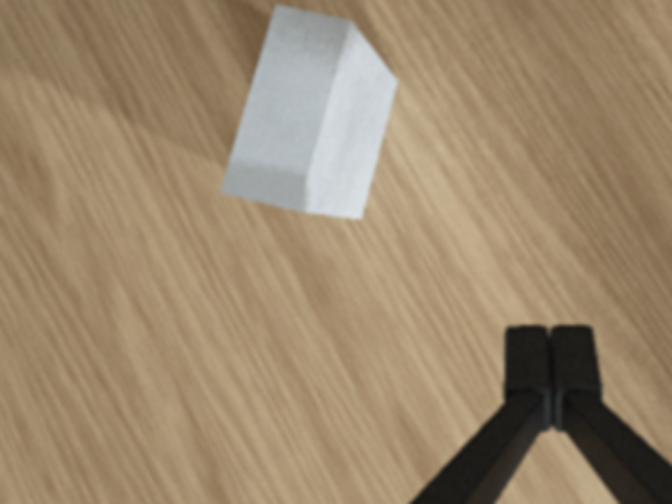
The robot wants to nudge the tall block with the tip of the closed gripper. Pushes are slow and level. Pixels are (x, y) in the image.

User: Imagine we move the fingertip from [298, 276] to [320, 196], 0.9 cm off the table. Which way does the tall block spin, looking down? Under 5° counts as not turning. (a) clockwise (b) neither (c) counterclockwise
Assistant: b
